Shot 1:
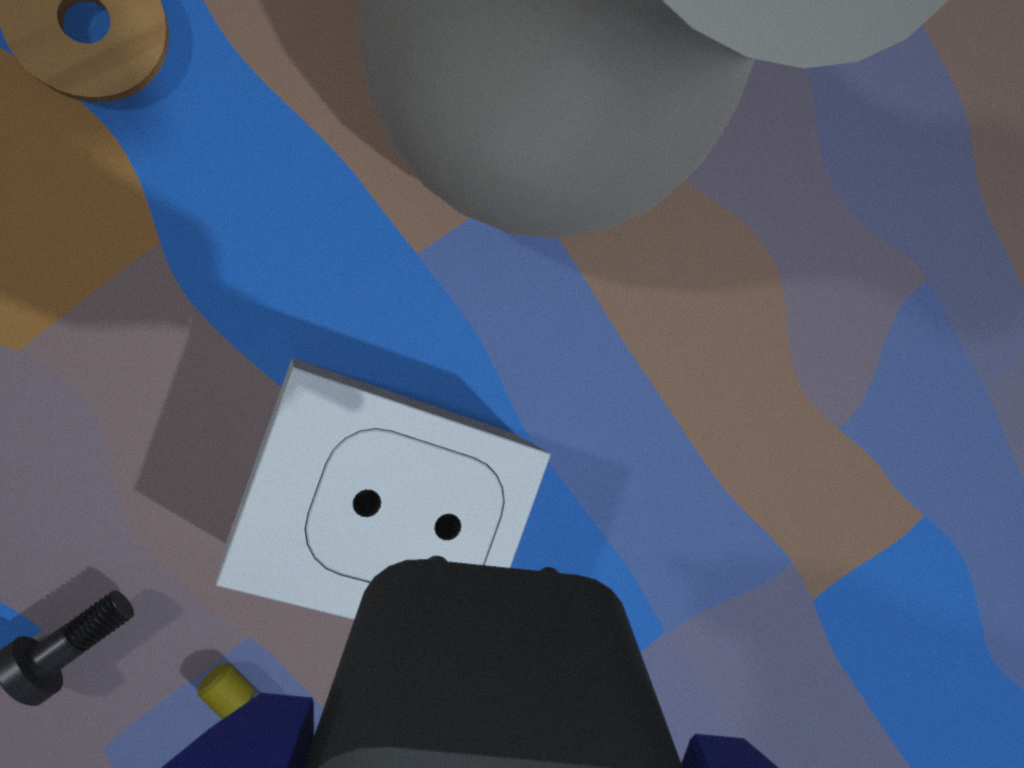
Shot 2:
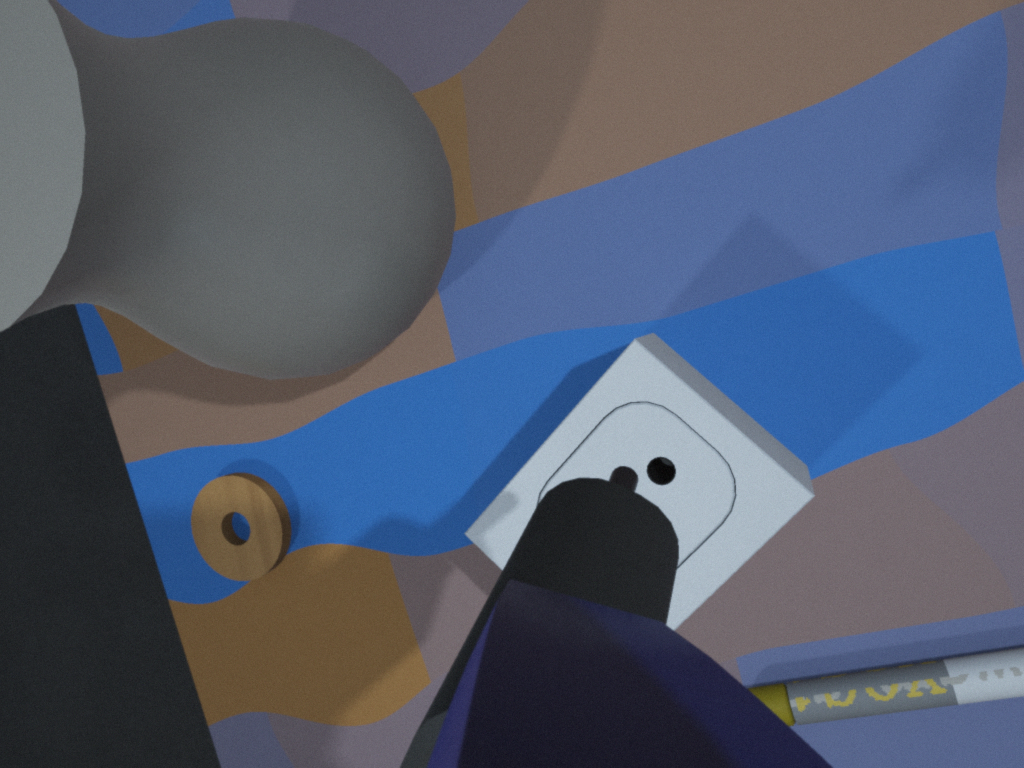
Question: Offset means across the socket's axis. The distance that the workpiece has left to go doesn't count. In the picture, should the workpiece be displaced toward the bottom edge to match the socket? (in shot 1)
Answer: Yes
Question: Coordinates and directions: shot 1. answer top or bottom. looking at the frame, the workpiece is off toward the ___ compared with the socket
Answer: top
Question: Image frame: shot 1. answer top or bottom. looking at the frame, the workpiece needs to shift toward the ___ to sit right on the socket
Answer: bottom
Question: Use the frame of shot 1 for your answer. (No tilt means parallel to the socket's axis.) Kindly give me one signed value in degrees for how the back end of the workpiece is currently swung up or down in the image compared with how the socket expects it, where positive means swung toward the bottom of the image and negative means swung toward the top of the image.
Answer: +5°
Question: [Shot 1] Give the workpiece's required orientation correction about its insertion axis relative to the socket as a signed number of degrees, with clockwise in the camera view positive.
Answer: 14°
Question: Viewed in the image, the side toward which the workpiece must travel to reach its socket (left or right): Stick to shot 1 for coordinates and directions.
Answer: Left
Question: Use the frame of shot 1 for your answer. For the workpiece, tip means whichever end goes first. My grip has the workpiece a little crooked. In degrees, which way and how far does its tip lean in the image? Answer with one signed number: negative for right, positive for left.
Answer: -14°
